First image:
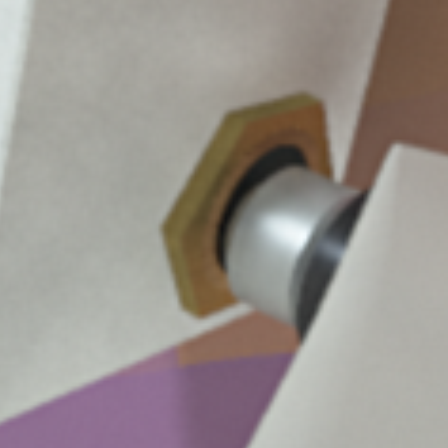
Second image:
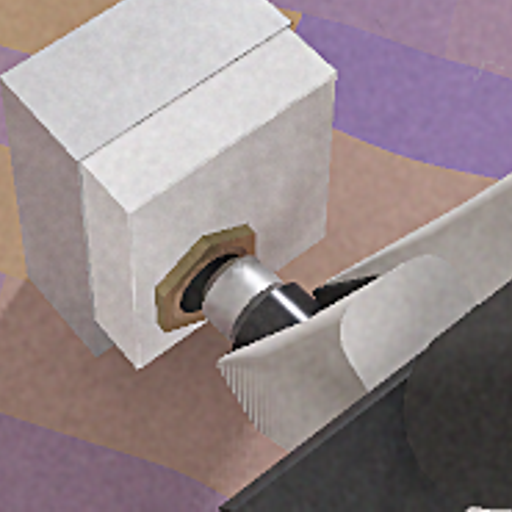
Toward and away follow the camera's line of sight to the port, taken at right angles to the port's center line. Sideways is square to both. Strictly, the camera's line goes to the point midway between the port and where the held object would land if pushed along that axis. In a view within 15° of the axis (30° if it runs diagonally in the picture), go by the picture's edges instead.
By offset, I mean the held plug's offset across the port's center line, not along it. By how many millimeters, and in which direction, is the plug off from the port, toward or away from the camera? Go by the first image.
5.0 mm toward the camera
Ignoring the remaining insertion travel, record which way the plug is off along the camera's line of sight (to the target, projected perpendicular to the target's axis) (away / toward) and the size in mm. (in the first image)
Toward, 5.0 mm
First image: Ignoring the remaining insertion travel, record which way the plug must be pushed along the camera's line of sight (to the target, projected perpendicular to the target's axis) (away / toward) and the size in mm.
Away, 5.0 mm
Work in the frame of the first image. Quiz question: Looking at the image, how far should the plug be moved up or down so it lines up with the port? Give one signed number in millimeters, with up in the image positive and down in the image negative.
+2.1 mm
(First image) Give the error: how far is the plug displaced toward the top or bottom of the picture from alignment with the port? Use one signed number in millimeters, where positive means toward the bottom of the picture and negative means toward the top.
+2.1 mm
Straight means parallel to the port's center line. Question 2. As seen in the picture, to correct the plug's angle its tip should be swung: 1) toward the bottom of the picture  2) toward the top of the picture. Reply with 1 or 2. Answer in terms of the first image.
2
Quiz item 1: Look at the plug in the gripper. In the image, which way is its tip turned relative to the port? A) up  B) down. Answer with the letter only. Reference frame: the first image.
B
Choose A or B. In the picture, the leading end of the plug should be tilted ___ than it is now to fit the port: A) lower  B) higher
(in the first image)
B
